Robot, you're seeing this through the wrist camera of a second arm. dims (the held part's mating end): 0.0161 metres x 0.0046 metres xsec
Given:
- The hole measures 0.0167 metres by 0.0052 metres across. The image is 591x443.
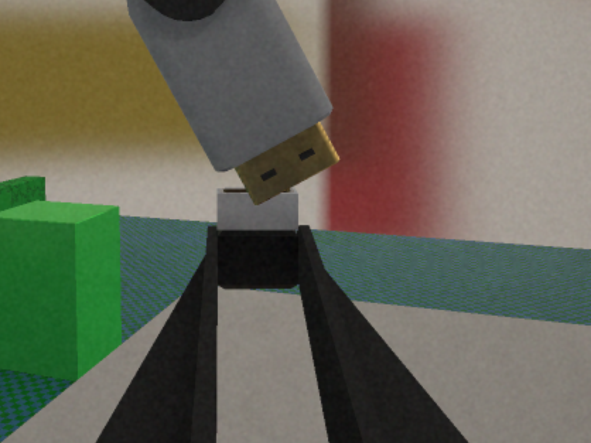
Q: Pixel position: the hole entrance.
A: (256, 190)

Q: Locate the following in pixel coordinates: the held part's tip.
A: (296, 181)

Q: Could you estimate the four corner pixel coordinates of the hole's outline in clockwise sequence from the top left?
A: (223, 188), (289, 188), (291, 192), (223, 192)

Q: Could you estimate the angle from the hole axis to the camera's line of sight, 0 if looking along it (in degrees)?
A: 79°

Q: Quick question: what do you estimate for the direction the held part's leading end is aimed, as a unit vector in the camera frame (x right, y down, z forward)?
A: [0.48, 0.87, 0.08]

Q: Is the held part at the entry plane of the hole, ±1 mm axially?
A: no

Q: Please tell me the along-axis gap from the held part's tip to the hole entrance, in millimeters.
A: 12 mm

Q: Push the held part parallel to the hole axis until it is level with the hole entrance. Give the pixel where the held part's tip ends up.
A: (296, 249)

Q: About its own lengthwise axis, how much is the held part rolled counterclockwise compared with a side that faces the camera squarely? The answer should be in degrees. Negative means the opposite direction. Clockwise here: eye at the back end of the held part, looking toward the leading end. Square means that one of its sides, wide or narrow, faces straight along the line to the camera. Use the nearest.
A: 0

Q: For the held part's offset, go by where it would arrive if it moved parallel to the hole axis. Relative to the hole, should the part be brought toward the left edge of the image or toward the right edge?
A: It should be brought toward the left edge.

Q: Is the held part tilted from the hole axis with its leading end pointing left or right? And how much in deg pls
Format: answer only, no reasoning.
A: right, 28°

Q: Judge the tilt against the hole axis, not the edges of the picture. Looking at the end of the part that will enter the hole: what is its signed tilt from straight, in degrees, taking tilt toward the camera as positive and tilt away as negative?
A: -4°

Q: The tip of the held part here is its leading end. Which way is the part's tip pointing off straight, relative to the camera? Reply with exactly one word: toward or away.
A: away

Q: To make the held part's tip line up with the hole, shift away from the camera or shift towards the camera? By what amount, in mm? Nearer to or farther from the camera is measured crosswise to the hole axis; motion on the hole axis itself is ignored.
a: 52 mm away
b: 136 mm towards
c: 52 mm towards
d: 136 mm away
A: a

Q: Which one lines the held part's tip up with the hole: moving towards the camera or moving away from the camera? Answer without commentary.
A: away

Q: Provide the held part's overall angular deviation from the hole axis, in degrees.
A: 28°
